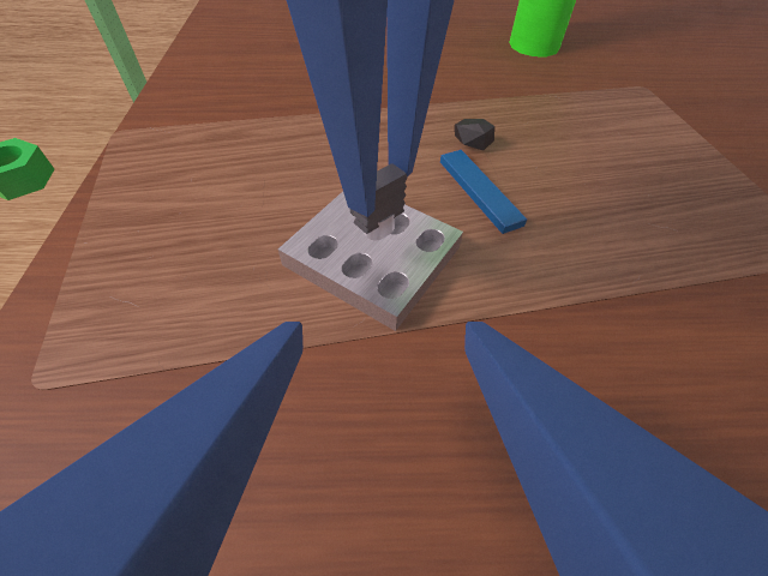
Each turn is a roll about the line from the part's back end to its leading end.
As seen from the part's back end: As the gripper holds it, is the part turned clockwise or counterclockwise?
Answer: Clockwise

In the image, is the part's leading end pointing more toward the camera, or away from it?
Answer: Away

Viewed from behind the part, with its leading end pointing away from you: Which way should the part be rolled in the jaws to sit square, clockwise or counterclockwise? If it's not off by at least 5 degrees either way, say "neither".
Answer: Counterclockwise
